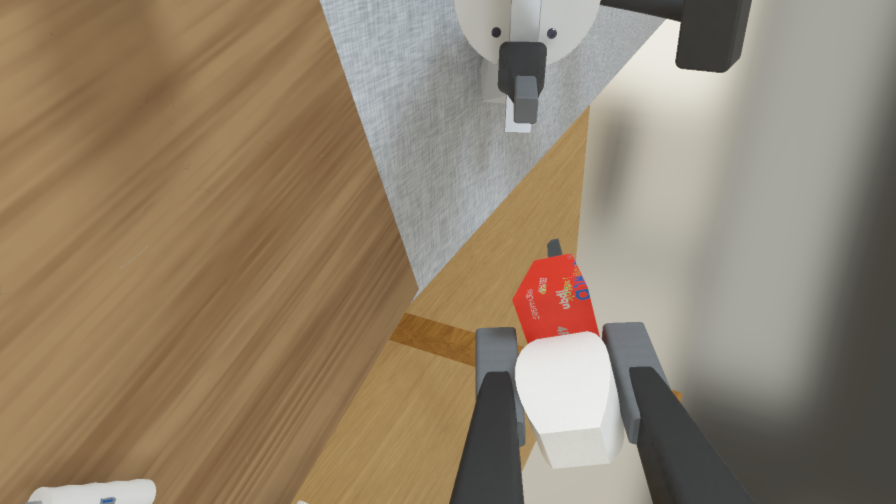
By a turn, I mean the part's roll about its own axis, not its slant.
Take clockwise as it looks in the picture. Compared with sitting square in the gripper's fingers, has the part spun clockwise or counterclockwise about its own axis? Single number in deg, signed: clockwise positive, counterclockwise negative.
-14

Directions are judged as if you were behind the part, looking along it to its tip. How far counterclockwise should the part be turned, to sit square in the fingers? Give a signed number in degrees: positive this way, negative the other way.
-14

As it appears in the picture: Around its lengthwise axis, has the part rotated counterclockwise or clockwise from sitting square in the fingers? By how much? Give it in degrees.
14 degrees counterclockwise
